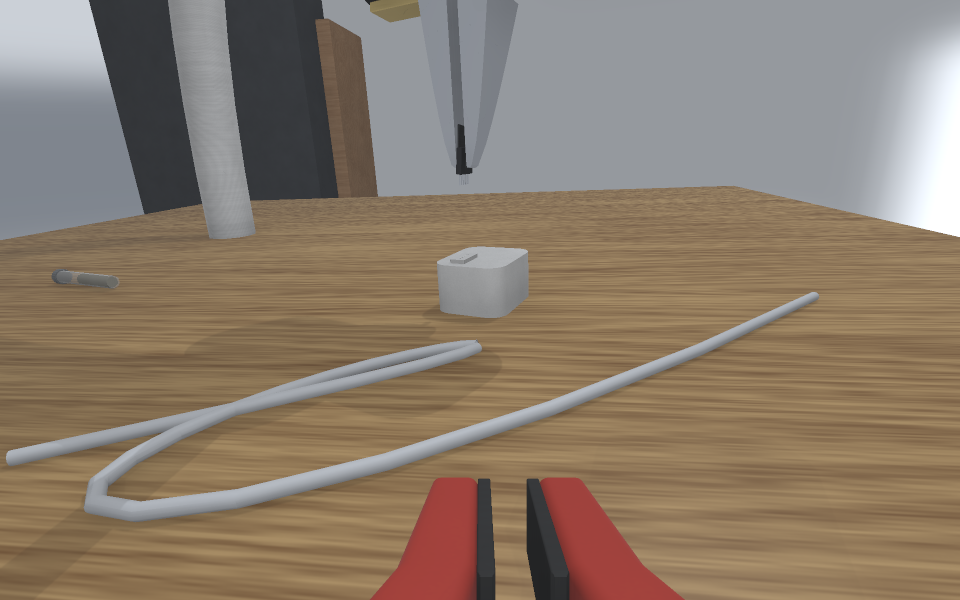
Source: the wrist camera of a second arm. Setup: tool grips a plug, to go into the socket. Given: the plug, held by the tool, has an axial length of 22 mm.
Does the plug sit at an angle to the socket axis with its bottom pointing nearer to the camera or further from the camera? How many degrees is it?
further, 2.4°

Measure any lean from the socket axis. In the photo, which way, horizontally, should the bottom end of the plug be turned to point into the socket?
Right

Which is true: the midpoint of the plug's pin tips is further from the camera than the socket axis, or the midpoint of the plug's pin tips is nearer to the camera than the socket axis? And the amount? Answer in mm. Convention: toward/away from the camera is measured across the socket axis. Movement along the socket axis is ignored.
Can't tell exactly from this view: somewhere between 14.0 mm nearer and 1.0 mm nearer. I'd look again from closer, or from another side.

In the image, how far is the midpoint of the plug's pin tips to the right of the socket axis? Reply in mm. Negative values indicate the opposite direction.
2.4

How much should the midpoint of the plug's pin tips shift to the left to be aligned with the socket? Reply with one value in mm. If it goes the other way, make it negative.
2.4
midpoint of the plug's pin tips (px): (463, 184)
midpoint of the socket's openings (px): (464, 256)
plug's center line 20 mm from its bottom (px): (464, 151)
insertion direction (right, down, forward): [0.04, 0.95, 0.31]
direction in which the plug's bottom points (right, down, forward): [-0.04, 0.94, 0.35]
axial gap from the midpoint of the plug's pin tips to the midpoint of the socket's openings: 46.4 mm
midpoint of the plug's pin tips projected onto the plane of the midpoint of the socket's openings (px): (467, 257)
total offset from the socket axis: 4.2 mm
